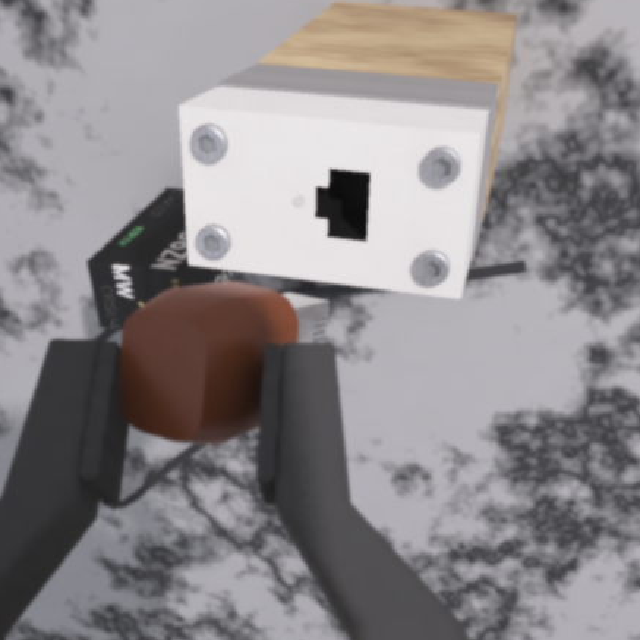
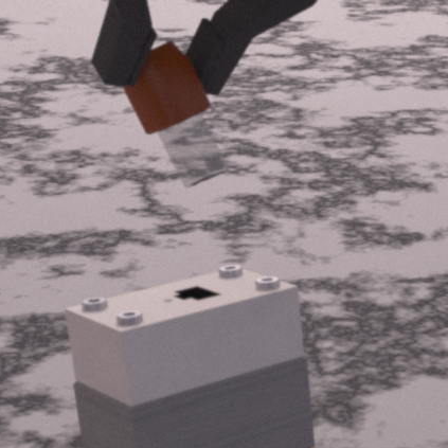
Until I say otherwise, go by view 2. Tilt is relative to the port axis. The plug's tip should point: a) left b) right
a
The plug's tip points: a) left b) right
b
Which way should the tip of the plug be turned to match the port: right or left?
Left
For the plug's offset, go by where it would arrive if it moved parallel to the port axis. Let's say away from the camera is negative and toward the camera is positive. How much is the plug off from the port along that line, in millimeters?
+8.0 mm
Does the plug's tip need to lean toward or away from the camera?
It needs to lean away from the camera.
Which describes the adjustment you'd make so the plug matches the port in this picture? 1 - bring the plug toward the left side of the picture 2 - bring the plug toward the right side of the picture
1
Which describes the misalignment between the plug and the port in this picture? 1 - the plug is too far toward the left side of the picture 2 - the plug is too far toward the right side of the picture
2
